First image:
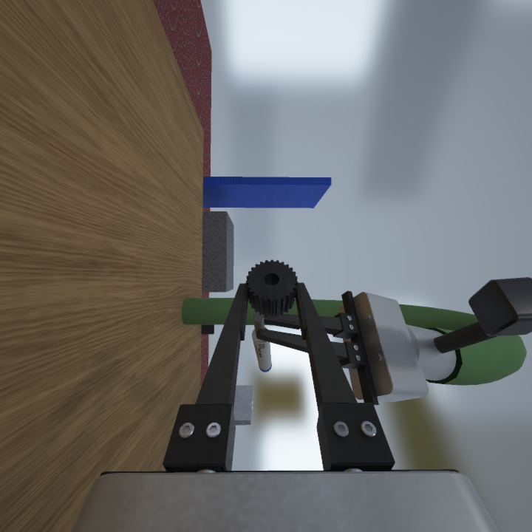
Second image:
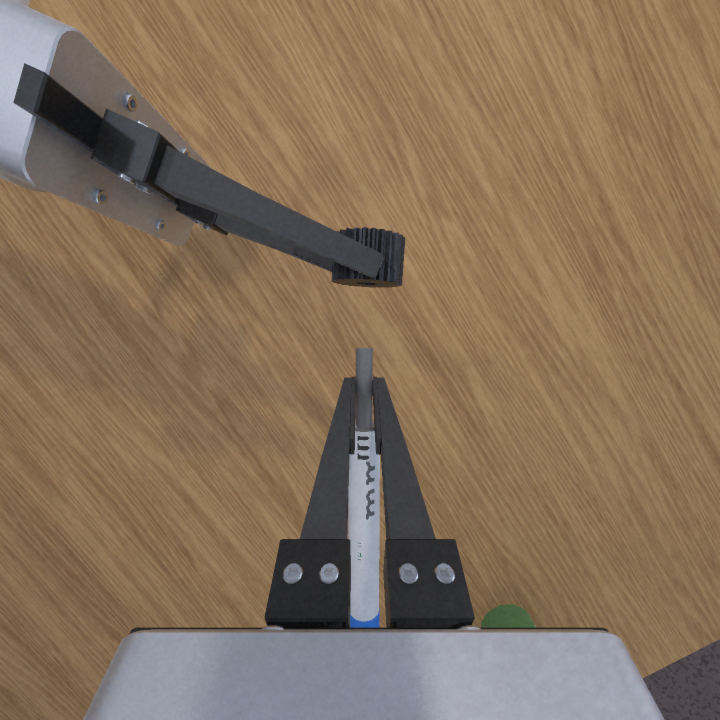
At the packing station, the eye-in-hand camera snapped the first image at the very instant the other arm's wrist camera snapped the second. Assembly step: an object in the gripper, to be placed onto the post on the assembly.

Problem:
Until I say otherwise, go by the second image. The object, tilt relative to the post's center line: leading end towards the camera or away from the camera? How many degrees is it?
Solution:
away, 1 deg
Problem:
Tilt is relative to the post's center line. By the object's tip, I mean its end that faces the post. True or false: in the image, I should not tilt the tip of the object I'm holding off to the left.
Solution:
True
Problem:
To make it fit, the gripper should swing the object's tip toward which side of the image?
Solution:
Right
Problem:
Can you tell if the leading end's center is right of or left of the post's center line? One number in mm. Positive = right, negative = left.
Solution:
+1.0
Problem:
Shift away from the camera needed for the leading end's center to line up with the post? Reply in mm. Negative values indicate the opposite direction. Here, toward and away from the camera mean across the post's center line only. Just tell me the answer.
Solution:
+10.0
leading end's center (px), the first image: (271, 296)
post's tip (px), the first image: (257, 316)
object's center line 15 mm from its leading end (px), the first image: (271, 282)
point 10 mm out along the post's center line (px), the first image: (256, 310)
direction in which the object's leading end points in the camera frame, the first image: [0.02, 0.63, 0.78]
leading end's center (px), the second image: (366, 283)
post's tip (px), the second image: (364, 347)
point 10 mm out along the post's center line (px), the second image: (364, 324)
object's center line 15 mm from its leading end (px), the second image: (368, 244)
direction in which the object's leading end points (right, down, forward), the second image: [-0.06, 0.99, 0.12]
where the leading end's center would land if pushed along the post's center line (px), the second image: (366, 349)
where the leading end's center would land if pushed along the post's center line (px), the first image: (272, 314)
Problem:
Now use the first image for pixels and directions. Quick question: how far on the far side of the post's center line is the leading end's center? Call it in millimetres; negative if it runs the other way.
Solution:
0.0
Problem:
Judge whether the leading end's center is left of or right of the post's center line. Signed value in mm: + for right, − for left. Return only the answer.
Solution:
+10.0
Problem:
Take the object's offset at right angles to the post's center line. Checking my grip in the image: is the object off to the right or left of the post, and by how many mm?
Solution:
Right, 10.0 mm
